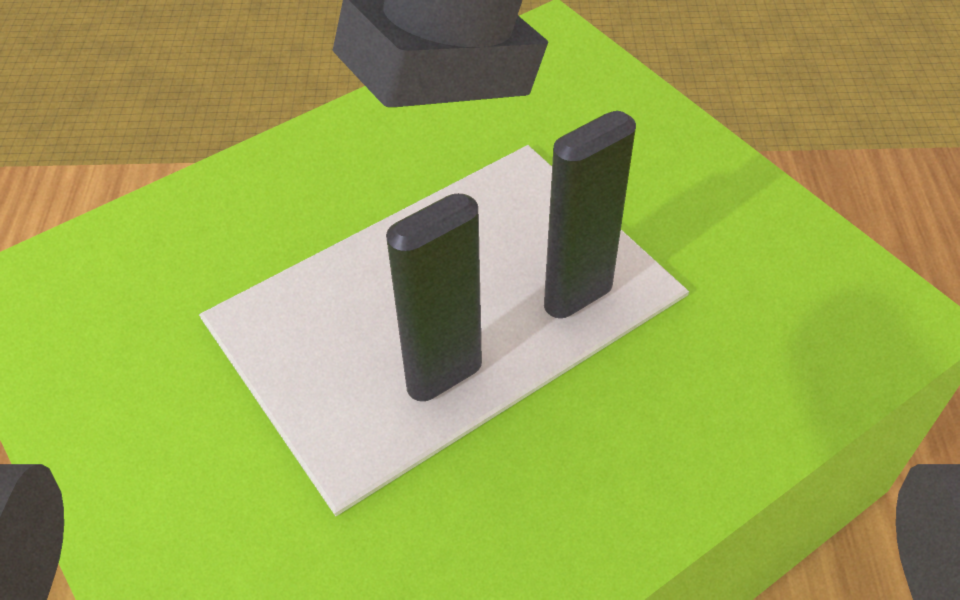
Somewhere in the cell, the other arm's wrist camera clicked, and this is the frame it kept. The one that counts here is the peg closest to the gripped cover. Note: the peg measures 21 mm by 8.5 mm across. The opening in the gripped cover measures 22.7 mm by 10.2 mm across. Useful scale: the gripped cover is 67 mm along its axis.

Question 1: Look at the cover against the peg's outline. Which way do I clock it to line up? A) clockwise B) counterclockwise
B
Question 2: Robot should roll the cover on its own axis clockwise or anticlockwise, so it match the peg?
anticlockwise
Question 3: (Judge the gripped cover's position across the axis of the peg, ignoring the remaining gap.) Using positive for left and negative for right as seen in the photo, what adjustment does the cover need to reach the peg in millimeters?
+2.1 mm
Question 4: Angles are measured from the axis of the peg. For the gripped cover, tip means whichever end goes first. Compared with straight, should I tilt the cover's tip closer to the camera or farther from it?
Farther from the camera.
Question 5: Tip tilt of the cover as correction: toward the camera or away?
As correction, the tip should be tilted 11° away from the camera.
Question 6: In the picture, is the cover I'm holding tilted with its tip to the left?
Yes
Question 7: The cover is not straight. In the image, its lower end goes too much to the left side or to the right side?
left
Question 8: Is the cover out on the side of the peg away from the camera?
Yes
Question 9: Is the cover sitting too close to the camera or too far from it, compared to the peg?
Too far
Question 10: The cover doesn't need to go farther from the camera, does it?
No, it doesn't.
